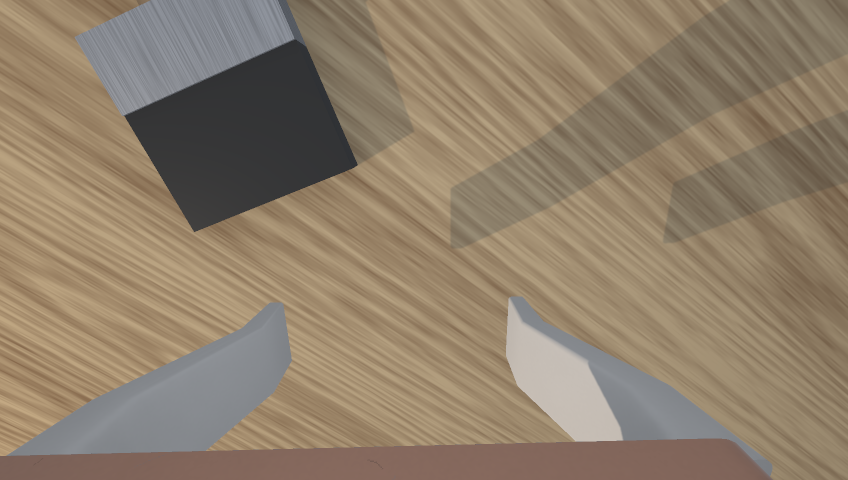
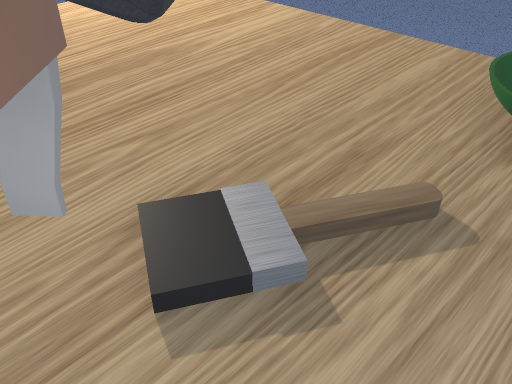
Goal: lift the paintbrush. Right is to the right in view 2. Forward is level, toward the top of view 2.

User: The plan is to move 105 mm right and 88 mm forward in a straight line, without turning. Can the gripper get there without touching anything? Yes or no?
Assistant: Yes
